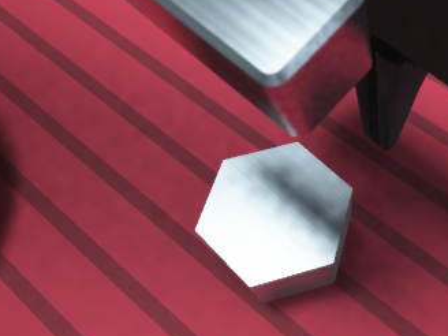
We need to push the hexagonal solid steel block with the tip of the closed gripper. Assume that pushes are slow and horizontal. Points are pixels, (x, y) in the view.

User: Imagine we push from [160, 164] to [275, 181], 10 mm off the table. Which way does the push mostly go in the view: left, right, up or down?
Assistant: right

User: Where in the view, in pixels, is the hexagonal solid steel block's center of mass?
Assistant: [280, 223]

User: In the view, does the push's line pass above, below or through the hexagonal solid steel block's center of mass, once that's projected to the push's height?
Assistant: Above it

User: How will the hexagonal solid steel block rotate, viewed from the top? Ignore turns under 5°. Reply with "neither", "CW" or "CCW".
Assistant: CW
